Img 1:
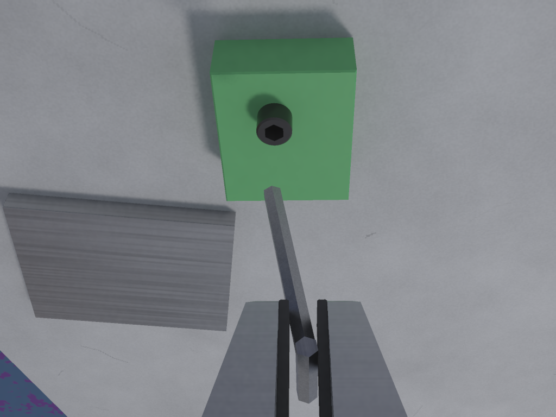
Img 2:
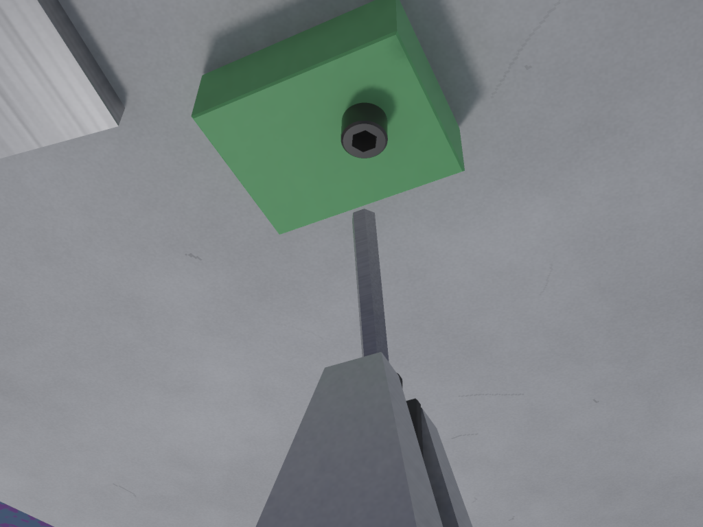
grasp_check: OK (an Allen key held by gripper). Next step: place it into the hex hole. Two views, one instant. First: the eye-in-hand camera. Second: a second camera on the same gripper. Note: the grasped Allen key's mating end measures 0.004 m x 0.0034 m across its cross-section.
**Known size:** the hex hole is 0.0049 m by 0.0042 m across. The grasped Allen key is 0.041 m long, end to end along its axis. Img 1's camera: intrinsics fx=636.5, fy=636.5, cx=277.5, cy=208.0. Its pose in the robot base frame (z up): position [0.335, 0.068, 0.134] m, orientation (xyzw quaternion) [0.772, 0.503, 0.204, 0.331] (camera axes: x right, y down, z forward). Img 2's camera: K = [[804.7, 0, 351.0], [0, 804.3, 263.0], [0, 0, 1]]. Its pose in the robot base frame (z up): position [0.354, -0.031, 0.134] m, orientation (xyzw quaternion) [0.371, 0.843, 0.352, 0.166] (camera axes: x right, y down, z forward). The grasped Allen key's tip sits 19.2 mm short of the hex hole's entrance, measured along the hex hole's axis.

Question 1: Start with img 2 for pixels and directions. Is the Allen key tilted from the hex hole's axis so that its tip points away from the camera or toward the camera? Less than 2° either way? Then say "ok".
Toward
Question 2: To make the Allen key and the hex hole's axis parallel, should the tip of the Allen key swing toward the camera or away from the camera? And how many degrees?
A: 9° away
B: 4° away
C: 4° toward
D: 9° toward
A
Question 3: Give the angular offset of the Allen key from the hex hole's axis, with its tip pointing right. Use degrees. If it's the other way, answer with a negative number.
-4
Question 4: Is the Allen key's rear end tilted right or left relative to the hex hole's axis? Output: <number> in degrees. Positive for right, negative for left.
4
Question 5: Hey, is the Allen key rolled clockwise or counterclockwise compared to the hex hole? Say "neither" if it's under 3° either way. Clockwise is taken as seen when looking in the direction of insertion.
neither
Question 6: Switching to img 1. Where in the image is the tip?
[271, 191]
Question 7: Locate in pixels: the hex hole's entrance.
[274, 132]
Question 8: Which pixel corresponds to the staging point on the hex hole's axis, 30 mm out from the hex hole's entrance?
[270, 230]
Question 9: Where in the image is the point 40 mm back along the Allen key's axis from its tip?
[308, 359]
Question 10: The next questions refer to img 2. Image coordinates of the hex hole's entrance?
[364, 141]
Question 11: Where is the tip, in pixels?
[363, 215]
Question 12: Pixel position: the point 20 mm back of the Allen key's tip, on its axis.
[372, 323]
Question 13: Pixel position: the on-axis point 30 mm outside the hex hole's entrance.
[362, 264]
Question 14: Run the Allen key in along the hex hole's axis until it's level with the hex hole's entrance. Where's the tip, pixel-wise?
[364, 141]
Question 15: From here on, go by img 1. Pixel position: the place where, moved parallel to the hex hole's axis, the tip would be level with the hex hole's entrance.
[274, 132]
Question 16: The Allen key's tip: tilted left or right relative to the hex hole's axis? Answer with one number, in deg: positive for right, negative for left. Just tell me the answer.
-10
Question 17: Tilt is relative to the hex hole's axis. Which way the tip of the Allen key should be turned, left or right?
It should be turned to the right.
